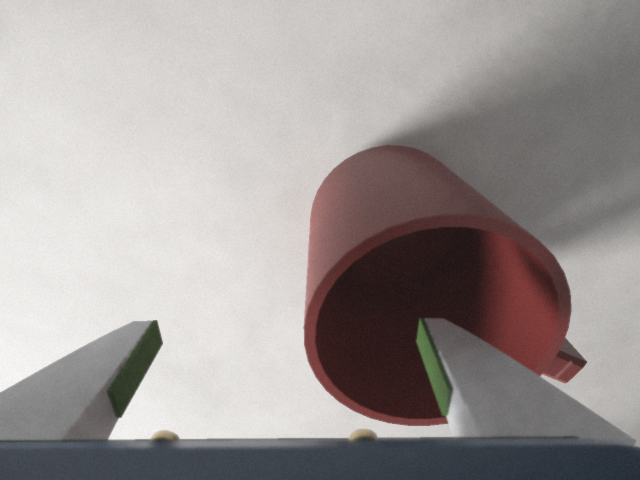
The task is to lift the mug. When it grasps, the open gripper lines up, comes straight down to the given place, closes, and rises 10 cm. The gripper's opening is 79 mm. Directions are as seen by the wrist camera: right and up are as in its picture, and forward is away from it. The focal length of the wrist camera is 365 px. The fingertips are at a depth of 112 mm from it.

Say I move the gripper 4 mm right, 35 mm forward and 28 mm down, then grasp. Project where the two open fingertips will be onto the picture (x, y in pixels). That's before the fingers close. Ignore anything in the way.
[208, 378] and [403, 377]

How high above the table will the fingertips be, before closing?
69 mm

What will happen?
A finger hits the mug on the way in.

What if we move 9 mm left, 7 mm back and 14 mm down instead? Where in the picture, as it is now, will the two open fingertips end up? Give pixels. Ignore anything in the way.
[117, 385] and [391, 383]

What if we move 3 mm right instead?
[170, 331] and [426, 329]

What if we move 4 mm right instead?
[174, 331] and [431, 329]

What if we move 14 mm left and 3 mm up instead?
[115, 323] and [372, 321]
